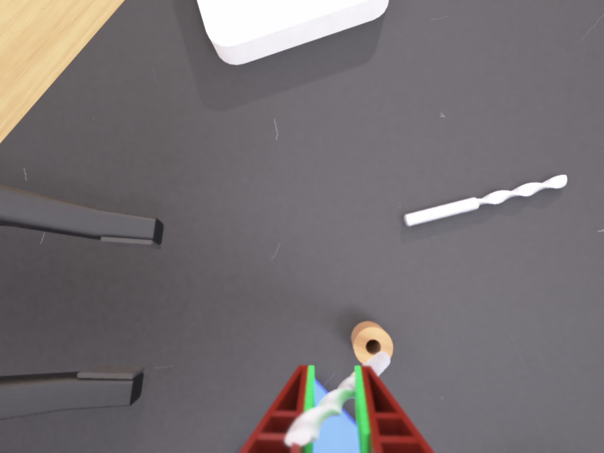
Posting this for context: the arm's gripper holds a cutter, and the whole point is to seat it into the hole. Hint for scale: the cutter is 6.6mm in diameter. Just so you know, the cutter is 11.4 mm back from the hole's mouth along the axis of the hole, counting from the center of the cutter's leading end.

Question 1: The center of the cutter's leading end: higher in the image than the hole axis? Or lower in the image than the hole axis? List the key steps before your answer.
Leading end at [382, 359], hole at [373, 347]
Gap along the axis ≈ 11.4 mm
Pushed straight in, it lands at [379, 353]
Its miss has a component of 6.5 px down in the image
Scale that way ≈ 2.24 px/mm
Offset = 6.5 / 2.24 = 2.9 mm
Final answer: lower
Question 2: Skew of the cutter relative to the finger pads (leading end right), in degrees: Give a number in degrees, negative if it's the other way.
20
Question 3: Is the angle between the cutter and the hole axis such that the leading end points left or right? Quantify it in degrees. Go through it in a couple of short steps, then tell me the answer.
Leading end at [382, 359]
50 mm back along its center line: [347, 391]
If it were straight, that would be at [405, 396]
The difference has a component of 56.8 px left
At about 3.34 px/mm, that's 56.8 / 3.34 = 17.0 mm
Its back end leans asin(17.0 / 50) = 20° that way, so its leading end points right
Final answer: right, 20°
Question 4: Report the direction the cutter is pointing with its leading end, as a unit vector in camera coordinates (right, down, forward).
[0.41, 0.13, 0.90]
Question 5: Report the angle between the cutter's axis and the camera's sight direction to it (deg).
17°
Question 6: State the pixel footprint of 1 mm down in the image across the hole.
2.2
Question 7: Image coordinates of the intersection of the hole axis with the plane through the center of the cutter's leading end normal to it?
[376, 352]
